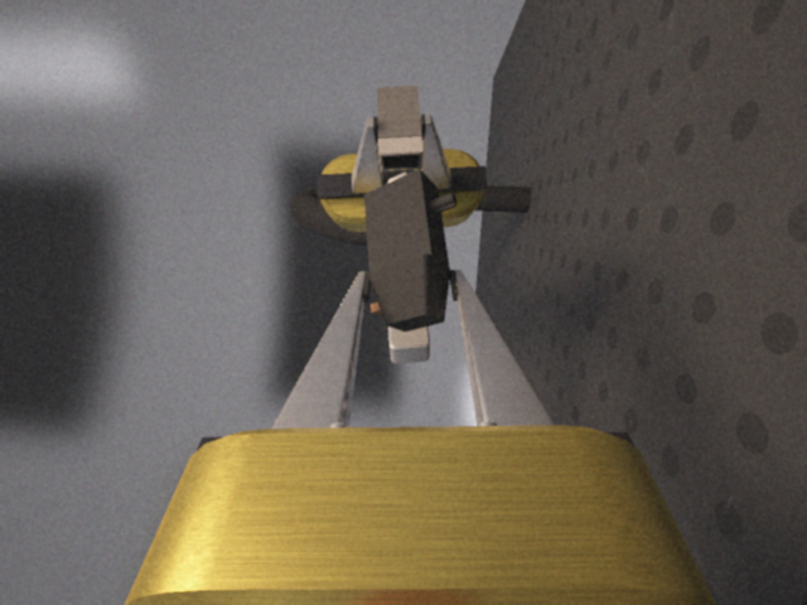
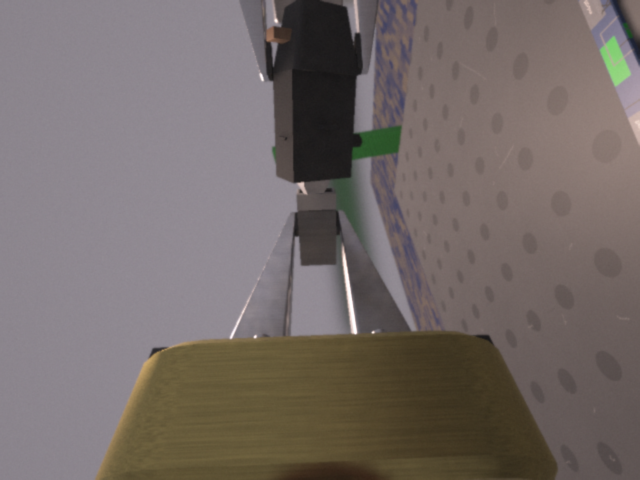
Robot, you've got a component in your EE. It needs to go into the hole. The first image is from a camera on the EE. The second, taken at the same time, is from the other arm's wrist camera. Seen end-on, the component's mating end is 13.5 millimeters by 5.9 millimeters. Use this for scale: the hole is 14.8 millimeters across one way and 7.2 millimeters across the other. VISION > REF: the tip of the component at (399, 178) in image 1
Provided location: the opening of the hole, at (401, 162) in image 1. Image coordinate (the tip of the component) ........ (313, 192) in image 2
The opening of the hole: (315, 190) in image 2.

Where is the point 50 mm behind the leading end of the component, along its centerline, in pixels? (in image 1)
(410, 276)
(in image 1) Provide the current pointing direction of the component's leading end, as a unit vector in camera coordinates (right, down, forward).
[-0.09, -0.94, 0.34]
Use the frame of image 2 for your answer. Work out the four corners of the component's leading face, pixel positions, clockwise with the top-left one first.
(303, 193), (319, 191), (323, 192), (307, 194)
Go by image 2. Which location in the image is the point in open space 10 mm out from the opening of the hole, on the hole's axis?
(315, 169)
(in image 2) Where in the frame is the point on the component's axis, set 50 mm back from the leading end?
(315, 69)
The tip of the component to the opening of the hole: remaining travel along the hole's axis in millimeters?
1.1 mm
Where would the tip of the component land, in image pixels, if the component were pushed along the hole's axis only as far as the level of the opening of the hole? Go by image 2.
(313, 195)
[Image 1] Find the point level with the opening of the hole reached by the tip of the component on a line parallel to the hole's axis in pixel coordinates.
(399, 176)
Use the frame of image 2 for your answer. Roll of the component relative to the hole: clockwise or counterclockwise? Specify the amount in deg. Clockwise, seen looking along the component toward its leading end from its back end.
counterclockwise, 30°
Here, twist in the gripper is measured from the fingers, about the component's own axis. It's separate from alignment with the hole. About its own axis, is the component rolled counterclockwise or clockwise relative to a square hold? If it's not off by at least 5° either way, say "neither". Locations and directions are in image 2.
counterclockwise
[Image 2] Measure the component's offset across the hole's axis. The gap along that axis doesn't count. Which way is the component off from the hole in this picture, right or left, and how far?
Left, 1.1 mm
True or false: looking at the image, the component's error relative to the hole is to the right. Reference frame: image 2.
False
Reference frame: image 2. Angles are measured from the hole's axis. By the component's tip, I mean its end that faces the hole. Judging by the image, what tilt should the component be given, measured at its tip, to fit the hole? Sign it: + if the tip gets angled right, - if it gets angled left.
3°
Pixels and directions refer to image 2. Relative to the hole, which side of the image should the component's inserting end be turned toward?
Right
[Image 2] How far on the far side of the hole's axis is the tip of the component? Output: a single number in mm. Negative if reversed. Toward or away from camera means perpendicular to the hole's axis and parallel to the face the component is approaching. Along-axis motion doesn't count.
-9.4
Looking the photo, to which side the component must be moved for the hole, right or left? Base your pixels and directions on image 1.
Right
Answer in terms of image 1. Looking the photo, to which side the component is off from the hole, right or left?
Left
